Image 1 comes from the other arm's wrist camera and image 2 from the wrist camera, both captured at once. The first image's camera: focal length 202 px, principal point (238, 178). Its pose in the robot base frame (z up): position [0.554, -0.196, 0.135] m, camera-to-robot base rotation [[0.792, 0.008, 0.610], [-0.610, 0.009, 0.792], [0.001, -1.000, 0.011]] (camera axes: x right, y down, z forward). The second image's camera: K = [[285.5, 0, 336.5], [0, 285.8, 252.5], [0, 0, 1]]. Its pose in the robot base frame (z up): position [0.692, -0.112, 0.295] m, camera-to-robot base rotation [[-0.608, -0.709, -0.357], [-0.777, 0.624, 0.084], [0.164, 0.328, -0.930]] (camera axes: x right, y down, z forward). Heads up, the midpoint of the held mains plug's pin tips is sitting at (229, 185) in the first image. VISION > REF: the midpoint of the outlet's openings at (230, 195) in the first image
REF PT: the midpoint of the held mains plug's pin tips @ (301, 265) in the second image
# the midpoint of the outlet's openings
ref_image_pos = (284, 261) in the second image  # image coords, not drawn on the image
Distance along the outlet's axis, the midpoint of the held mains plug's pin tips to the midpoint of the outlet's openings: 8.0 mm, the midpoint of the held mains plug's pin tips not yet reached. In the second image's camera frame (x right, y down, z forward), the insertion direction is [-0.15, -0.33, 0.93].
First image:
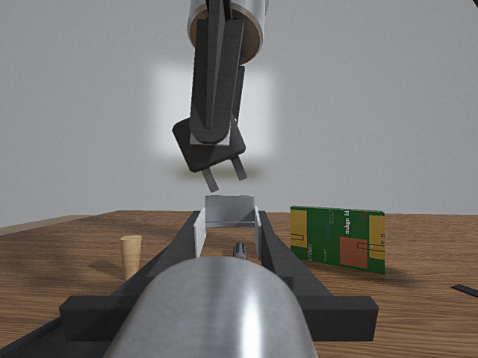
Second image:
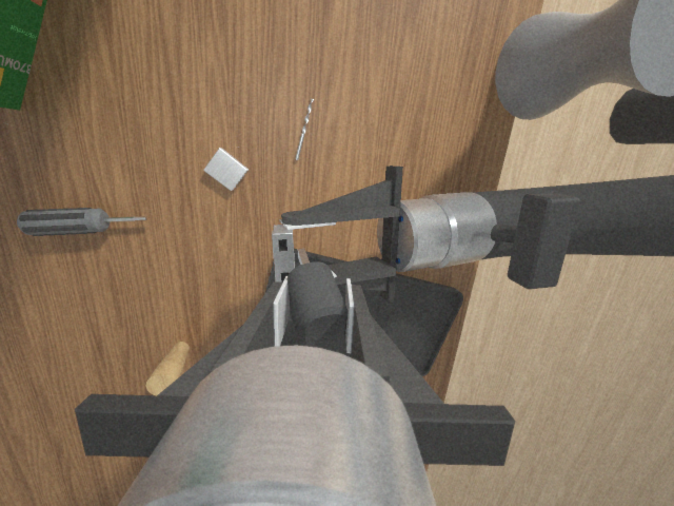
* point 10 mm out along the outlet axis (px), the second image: (283, 268)
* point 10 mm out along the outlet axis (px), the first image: (230, 182)
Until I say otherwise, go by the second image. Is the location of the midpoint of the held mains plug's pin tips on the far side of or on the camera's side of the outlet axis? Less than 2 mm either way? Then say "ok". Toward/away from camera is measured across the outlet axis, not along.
ok
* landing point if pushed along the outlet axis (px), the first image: (229, 196)
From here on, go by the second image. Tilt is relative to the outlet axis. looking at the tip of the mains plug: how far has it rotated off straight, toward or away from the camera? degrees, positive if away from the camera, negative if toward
-22°
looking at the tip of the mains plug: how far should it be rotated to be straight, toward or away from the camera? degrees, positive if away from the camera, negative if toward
+22°
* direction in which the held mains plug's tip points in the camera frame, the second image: [-0.30, -0.65, 0.70]
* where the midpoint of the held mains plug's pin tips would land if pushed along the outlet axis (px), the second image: (301, 261)
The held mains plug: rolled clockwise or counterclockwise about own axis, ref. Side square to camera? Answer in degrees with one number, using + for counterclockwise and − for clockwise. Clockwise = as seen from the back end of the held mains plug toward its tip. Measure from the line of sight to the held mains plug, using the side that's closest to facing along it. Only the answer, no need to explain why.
-10
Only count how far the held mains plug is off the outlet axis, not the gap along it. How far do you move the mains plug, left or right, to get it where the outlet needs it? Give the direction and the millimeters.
10.8 mm left
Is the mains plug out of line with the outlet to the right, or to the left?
right
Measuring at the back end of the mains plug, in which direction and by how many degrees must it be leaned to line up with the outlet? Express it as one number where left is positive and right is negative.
+10°
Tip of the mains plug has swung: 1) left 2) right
1
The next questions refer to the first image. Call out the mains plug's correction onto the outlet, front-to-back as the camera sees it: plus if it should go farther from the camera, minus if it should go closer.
+10.8 mm
